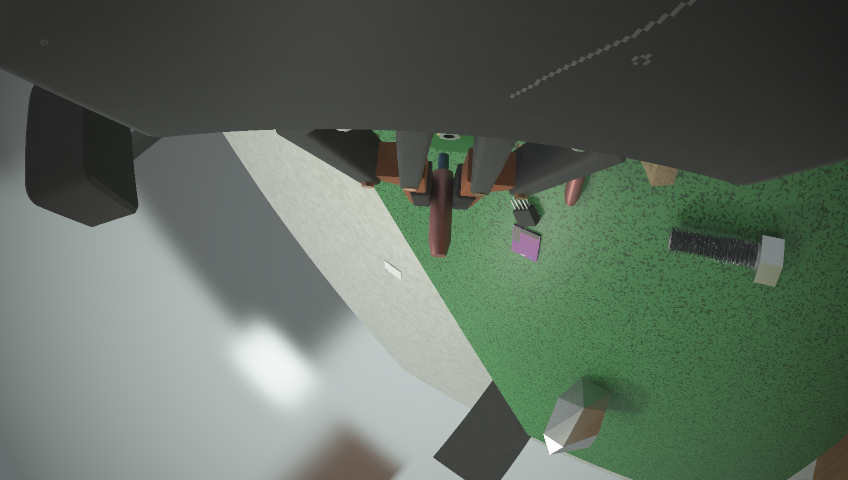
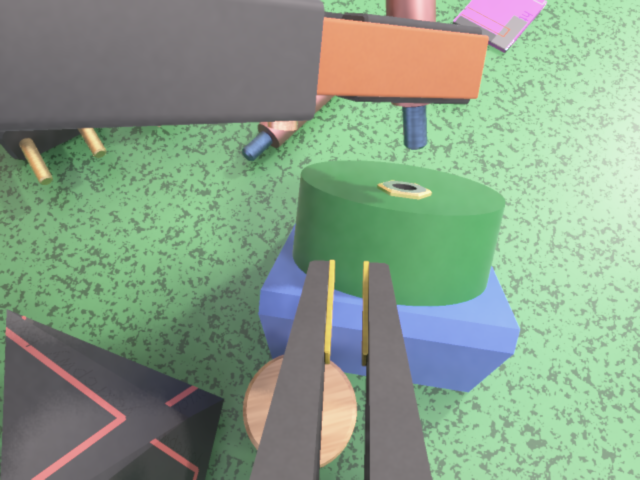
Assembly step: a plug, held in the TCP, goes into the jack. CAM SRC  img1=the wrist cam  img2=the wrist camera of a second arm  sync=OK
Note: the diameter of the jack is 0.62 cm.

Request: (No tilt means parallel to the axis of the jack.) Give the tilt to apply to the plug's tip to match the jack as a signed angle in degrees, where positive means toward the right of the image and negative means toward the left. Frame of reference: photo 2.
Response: -11°

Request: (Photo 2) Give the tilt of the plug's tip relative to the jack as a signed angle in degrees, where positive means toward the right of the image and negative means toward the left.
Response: +11°

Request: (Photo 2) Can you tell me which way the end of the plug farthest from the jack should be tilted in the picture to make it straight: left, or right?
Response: Right

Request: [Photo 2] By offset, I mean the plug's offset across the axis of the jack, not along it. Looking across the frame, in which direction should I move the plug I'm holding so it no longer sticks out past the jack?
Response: To the left.

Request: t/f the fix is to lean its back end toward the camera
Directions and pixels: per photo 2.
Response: false

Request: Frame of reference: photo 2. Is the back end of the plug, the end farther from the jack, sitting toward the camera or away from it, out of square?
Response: Toward the camera

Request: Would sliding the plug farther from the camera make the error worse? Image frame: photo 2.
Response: No

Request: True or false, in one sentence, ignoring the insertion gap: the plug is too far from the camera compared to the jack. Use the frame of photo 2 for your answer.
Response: False, it is not too far from the camera.
